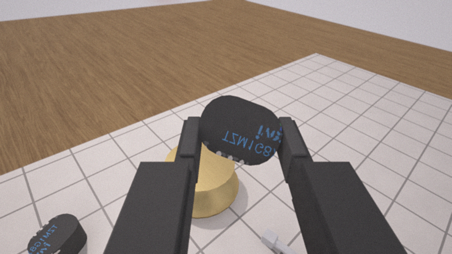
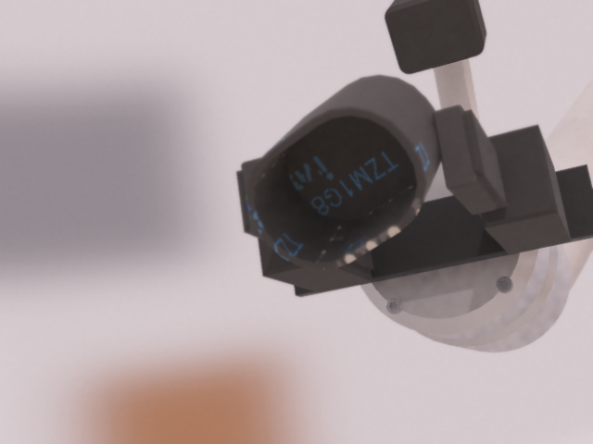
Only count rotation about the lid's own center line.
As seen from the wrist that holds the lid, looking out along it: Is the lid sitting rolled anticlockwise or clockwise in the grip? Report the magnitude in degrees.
clockwise, 20 degrees
